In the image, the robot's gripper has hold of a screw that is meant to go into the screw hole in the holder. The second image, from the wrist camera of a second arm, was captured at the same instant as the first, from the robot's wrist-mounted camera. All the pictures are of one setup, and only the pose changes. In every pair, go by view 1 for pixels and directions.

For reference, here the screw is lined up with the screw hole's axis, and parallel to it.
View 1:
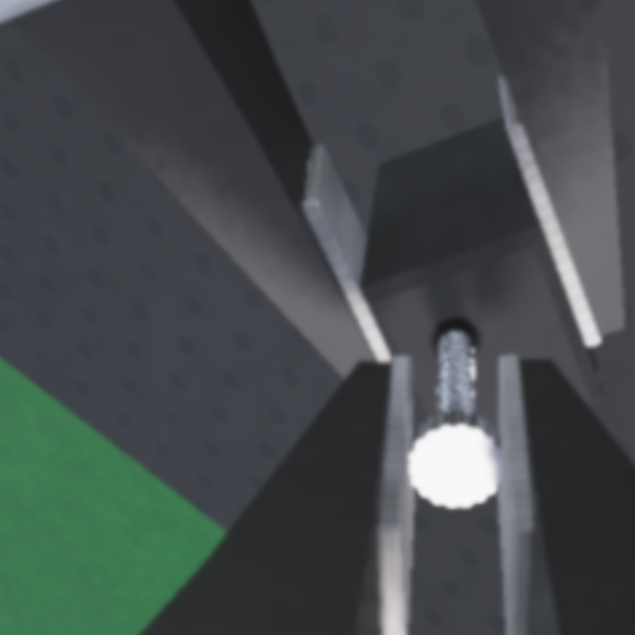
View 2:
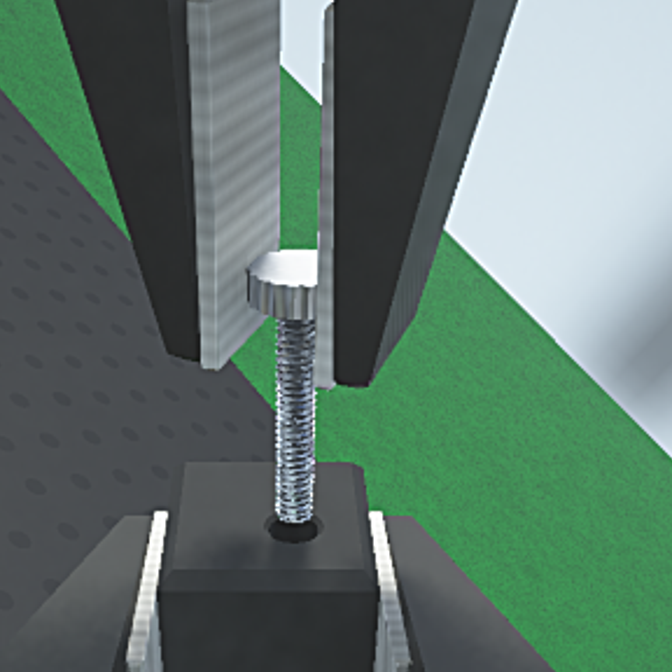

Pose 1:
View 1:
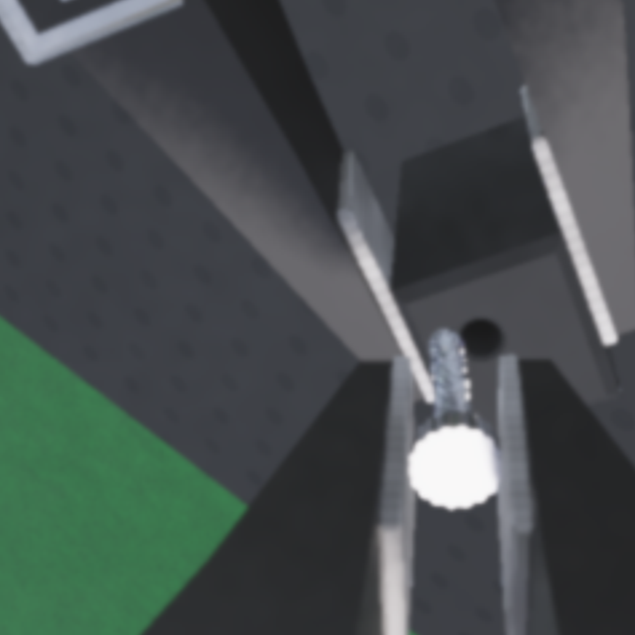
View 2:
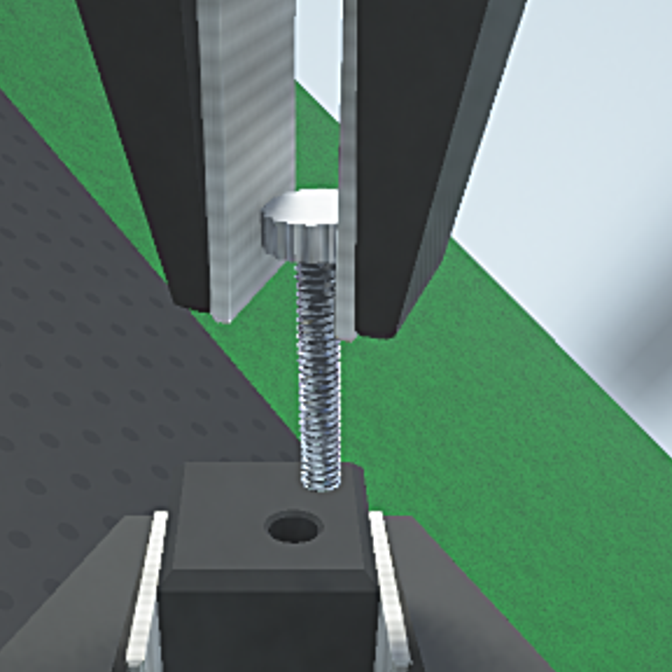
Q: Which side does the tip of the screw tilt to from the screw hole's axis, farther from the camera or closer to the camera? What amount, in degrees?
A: 1° farther
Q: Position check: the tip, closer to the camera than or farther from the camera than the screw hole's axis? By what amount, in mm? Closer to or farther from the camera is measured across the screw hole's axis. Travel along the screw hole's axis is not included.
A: 4.3 mm closer
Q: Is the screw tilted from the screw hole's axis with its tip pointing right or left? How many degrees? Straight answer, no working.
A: 2° left

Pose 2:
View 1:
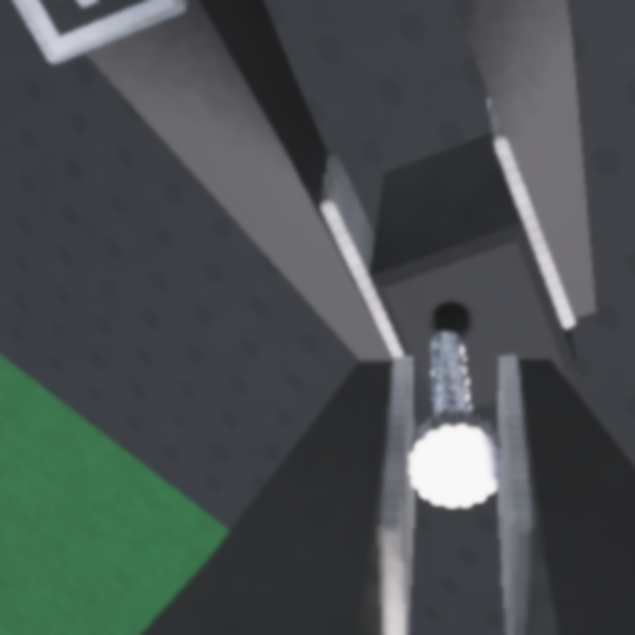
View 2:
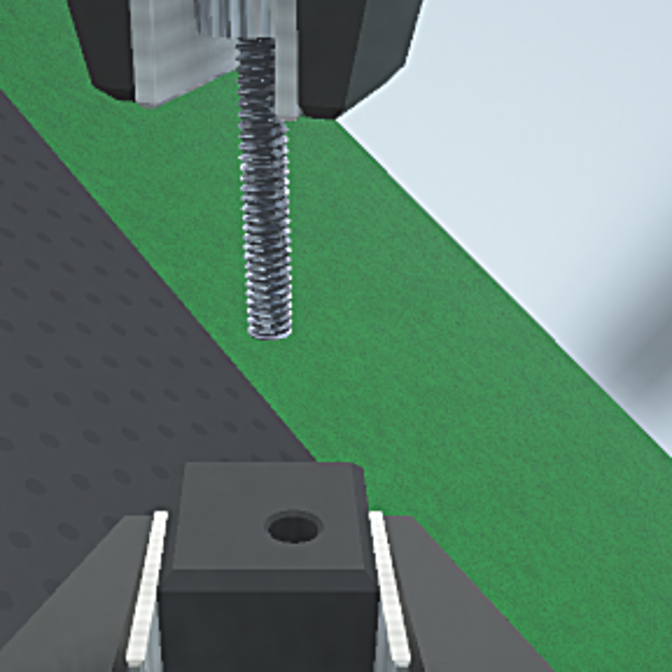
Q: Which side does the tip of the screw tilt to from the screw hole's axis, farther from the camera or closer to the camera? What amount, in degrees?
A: 1° closer
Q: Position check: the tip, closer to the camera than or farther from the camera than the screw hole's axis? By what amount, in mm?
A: 8.7 mm closer
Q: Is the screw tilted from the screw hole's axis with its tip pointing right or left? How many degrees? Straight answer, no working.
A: 2° left
